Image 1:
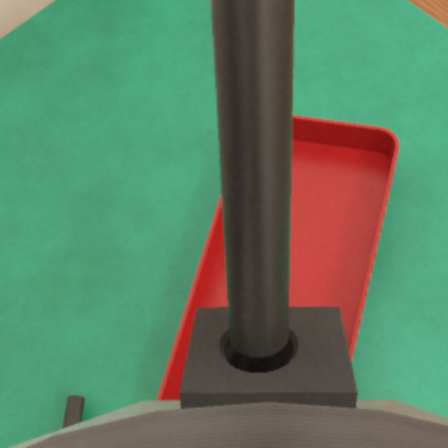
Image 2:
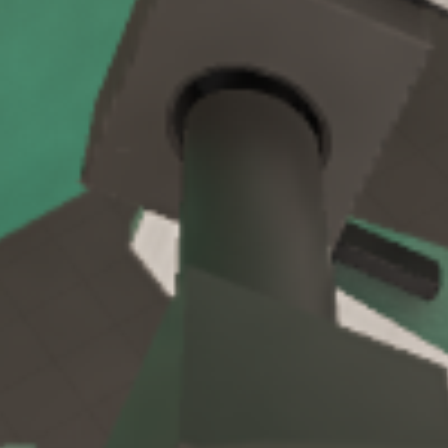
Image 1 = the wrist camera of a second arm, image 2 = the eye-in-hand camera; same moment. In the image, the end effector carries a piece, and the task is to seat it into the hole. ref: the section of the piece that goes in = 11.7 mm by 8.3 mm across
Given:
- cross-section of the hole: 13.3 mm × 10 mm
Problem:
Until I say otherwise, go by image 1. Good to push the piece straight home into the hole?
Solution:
Yes. It's lined up and straight, so guide it straight in.
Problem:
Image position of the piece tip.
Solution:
[259, 339]
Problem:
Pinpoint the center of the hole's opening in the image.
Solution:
[258, 344]
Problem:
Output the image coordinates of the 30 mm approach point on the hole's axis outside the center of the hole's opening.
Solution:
[255, 109]
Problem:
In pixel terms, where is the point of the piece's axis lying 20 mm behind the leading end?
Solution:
[256, 194]
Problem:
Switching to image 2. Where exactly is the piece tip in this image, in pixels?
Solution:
[251, 137]
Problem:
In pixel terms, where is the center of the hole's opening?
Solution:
[248, 133]
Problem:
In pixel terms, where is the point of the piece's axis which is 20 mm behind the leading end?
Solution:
[254, 231]
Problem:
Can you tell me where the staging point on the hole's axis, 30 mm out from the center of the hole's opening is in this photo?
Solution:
[252, 281]
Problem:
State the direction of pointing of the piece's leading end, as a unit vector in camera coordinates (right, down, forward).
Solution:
[0.02, -0.53, 0.85]
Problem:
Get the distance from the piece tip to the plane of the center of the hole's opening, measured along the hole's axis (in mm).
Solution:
1
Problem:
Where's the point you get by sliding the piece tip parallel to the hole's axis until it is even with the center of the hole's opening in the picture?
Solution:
[251, 133]
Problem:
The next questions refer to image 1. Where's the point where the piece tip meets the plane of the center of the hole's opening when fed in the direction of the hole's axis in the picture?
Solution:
[259, 345]
